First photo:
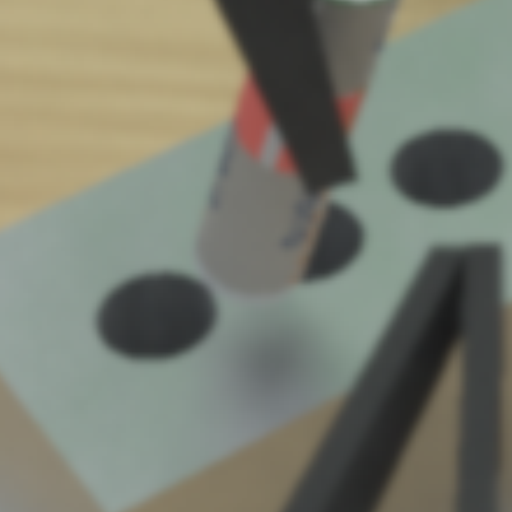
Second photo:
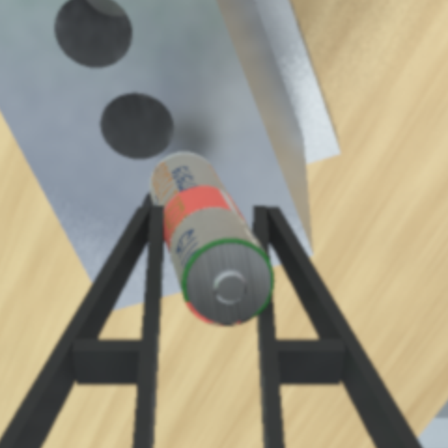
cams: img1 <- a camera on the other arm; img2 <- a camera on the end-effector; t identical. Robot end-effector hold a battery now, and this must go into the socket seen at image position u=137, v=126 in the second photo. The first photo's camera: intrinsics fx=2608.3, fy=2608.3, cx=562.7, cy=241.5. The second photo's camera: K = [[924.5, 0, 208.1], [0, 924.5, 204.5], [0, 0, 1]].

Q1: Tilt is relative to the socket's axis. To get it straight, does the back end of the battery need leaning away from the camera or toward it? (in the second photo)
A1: Away from the camera

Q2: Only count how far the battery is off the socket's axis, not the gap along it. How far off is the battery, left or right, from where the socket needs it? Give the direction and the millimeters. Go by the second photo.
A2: 8.8 mm right

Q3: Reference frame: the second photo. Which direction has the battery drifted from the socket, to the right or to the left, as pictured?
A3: It has drifted to the right.

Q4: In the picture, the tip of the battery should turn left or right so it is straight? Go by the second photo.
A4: right

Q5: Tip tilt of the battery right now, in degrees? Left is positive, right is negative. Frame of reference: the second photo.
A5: +8°

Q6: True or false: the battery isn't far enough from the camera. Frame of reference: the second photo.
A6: False

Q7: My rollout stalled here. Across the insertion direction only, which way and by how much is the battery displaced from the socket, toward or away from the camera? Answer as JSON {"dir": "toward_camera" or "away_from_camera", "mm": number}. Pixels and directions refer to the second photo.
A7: {"dir": "away_from_camera", "mm": 4.8}

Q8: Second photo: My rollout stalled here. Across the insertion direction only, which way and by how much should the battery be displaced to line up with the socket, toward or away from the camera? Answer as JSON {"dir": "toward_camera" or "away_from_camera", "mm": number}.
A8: {"dir": "toward_camera", "mm": 4.8}
